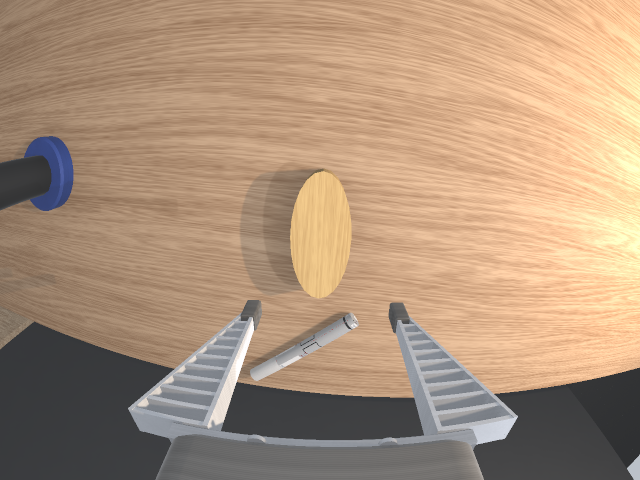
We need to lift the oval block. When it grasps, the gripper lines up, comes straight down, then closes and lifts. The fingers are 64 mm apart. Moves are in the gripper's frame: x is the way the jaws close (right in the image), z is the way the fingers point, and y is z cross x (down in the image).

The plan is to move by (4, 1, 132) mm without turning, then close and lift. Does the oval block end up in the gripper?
No.
